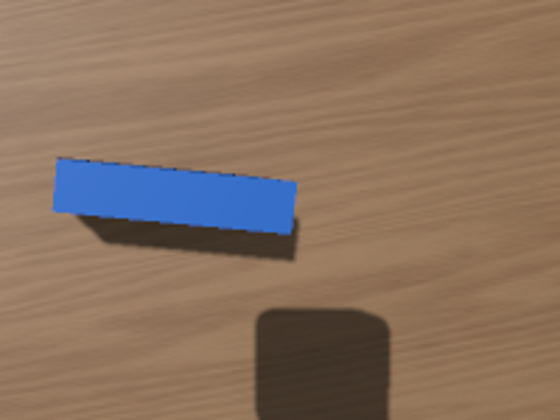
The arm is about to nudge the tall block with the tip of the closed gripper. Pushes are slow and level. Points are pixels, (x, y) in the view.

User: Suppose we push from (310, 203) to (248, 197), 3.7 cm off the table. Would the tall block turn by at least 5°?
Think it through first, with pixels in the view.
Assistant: In the view, it goes mostly left.
The center of mass is at (158, 190).
The push's line passes through the center of mass.
Pushing left, through the center of mass, slides it with almost no turn.
Answer: No
